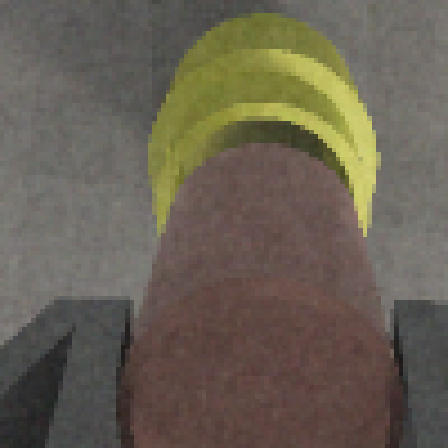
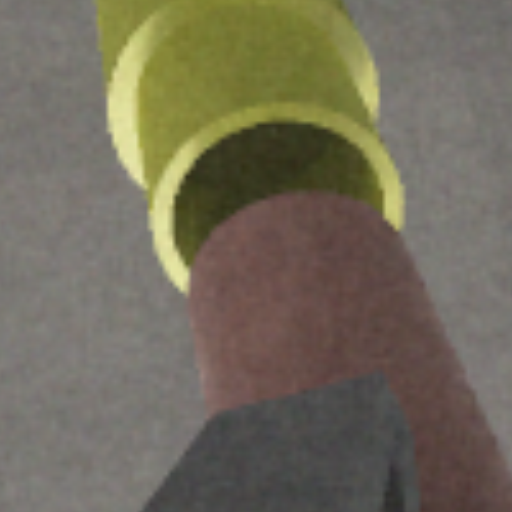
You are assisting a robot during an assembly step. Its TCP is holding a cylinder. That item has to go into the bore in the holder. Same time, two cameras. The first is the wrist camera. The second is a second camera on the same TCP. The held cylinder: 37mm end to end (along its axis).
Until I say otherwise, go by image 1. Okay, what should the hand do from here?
It's lined up and straight, so slide it straight in.
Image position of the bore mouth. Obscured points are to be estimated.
(262, 208)
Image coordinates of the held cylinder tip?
(263, 236)
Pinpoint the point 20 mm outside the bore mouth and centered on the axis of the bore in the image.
(262, 276)
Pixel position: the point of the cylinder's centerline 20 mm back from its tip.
(262, 318)
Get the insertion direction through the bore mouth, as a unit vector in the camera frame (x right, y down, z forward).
[0.01, -0.38, 0.92]
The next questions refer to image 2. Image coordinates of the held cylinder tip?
(299, 285)
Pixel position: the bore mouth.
(278, 217)
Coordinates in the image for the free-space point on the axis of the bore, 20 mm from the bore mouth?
(330, 380)
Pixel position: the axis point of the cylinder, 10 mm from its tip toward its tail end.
(327, 371)
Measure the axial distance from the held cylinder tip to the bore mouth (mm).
9.1 mm
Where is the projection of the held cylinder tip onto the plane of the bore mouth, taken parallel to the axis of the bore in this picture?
(278, 217)
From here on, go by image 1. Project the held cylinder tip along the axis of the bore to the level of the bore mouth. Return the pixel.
(263, 208)
